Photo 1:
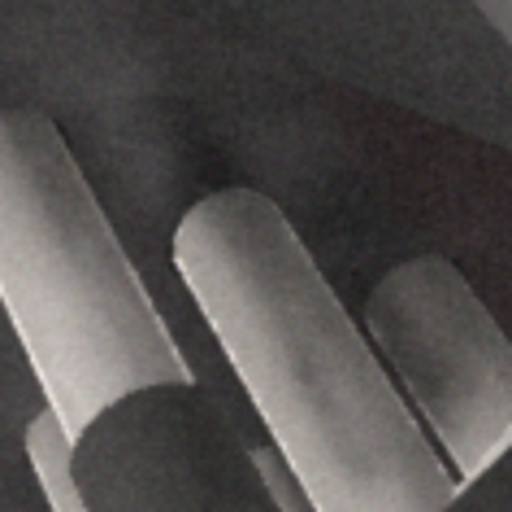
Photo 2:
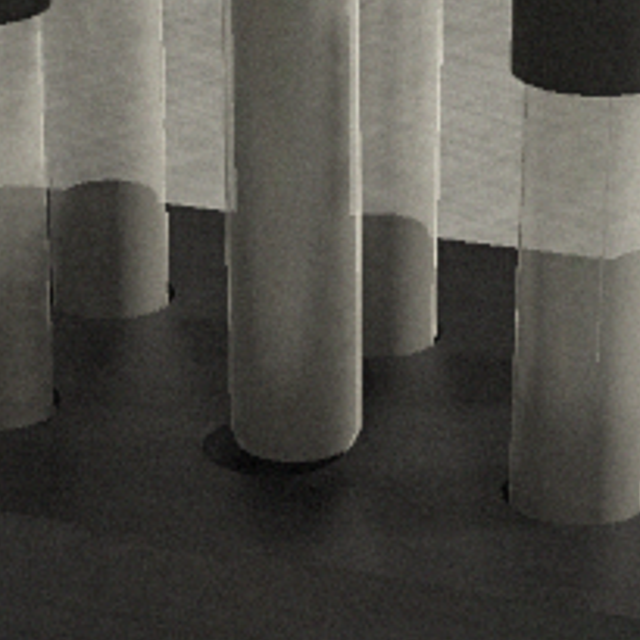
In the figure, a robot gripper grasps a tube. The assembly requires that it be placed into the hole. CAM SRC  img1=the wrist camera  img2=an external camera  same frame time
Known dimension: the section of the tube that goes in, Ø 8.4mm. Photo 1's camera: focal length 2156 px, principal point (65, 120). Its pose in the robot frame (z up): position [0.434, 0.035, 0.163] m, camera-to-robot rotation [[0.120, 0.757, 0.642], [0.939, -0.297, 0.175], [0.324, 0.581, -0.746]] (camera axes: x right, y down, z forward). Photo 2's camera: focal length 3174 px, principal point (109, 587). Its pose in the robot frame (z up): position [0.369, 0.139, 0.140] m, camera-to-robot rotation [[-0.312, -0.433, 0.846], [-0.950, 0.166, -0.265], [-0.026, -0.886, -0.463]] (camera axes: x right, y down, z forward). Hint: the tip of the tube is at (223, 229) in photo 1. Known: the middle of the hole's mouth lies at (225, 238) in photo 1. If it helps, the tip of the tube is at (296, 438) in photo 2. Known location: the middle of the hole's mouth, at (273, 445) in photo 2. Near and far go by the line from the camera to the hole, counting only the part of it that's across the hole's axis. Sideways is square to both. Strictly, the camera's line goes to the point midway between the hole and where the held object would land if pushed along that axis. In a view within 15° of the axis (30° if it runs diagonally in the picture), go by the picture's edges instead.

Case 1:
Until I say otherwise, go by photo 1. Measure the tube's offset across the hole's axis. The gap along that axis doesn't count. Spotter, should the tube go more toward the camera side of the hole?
No
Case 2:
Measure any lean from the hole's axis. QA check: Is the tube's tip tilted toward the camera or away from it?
The tip is tilted 2° toward the camera.
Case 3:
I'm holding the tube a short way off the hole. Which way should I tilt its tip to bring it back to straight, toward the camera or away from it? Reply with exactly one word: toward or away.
away
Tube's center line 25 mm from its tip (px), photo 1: (372, 477)
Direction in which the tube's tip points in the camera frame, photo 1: [-0.33, -0.60, 0.73]
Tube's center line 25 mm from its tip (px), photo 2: (290, 62)
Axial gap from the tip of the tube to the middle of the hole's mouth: 1.5 mm
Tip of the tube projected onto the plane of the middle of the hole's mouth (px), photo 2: (296, 459)
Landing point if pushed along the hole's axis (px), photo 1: (215, 216)
